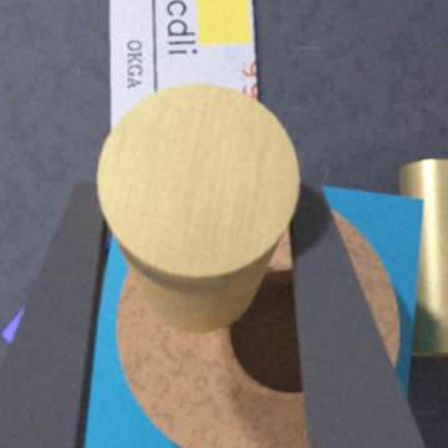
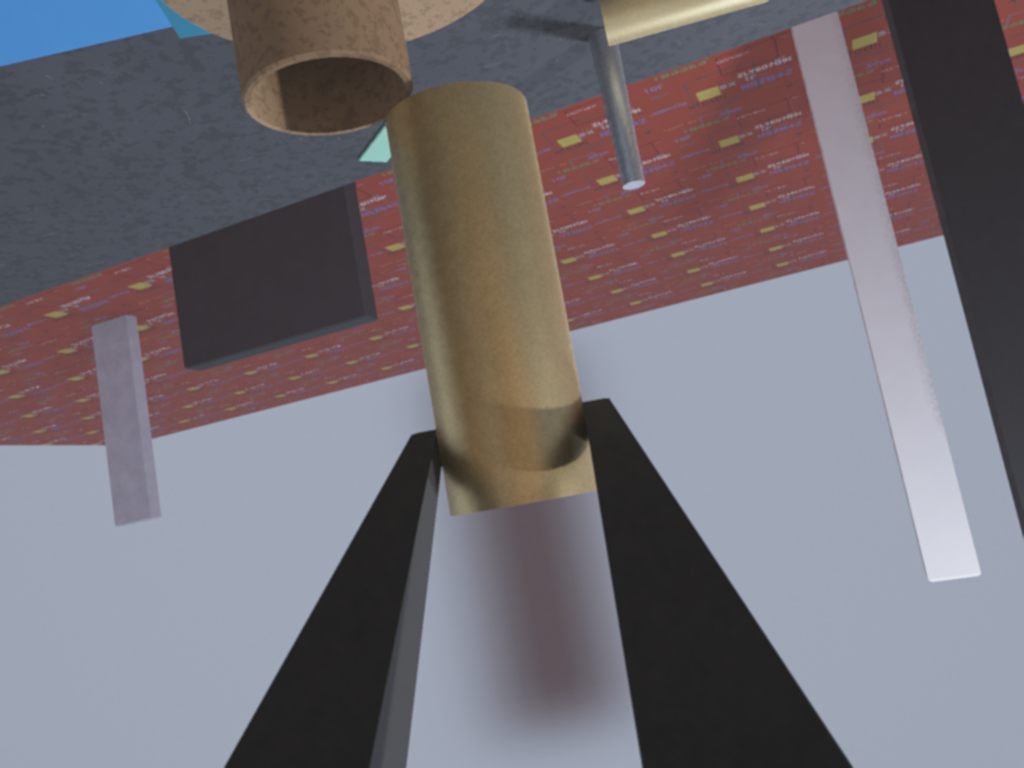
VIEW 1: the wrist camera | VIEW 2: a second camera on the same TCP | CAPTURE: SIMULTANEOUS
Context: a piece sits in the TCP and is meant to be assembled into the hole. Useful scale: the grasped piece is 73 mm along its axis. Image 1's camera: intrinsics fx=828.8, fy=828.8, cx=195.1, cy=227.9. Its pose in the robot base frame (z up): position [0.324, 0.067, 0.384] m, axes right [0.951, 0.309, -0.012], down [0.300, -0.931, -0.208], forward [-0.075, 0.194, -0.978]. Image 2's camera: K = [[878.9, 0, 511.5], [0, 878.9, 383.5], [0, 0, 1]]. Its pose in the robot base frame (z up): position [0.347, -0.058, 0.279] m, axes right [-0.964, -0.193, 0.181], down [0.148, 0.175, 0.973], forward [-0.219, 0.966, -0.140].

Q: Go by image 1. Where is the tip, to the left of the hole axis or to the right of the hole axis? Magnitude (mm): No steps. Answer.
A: Left, 20.3 mm
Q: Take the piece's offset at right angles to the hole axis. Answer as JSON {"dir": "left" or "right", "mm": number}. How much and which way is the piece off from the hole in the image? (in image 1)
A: {"dir": "left", "mm": 20.3}
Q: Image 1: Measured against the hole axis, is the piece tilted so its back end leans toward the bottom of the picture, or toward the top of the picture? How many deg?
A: Up, 1°
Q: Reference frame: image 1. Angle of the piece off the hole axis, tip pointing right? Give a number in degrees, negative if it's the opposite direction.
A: -1
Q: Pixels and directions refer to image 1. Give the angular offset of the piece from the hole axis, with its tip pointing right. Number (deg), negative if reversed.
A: -1
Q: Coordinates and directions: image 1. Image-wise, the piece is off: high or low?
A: High
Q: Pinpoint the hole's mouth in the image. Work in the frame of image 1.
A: (291, 330)
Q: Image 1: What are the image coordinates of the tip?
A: (197, 272)
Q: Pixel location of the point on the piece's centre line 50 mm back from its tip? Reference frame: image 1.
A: (198, 218)
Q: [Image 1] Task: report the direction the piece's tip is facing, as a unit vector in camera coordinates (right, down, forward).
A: [0.00, 0.22, 0.97]
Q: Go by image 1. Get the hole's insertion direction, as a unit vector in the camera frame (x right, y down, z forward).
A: [0.01, 0.21, 0.98]
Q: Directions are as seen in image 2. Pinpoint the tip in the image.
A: (456, 115)
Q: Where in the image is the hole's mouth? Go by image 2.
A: (329, 98)
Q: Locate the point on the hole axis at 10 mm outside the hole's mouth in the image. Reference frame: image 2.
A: (338, 151)
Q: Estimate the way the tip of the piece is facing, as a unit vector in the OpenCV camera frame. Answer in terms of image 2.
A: [-0.17, -0.98, 0.12]
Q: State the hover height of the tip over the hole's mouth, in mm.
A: 2.6 mm
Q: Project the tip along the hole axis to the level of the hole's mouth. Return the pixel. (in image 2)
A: (454, 103)
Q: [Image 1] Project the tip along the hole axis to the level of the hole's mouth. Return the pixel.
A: (197, 274)
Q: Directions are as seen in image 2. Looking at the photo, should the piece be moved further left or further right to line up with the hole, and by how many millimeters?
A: Further left, 22.1 mm
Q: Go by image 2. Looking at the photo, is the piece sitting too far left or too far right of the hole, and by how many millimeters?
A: Too far right, 22.1 mm
